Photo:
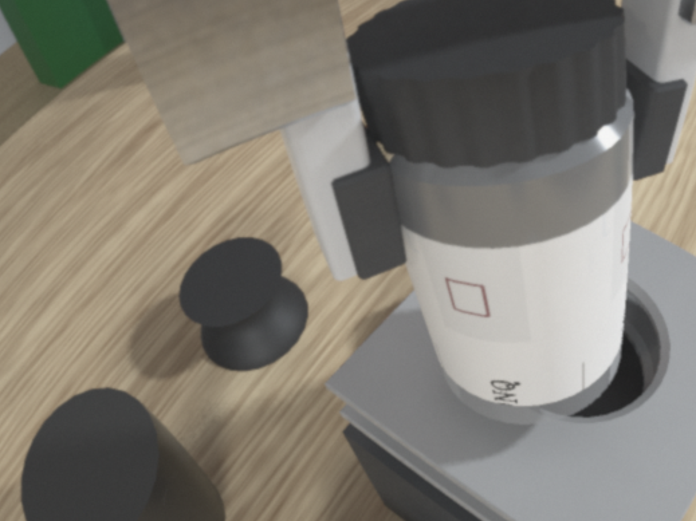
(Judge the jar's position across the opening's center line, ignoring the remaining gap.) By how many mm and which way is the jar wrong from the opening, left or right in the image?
9.8 mm left
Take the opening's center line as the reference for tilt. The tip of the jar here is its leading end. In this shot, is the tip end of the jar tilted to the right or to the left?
It's tilted to the right.
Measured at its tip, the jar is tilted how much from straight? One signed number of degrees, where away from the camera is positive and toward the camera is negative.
-4°
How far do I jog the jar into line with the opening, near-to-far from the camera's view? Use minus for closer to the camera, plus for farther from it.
+10.6 mm
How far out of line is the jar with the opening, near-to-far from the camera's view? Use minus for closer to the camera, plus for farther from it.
-10.6 mm
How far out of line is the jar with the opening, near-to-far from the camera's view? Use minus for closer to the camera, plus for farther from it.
-10.6 mm
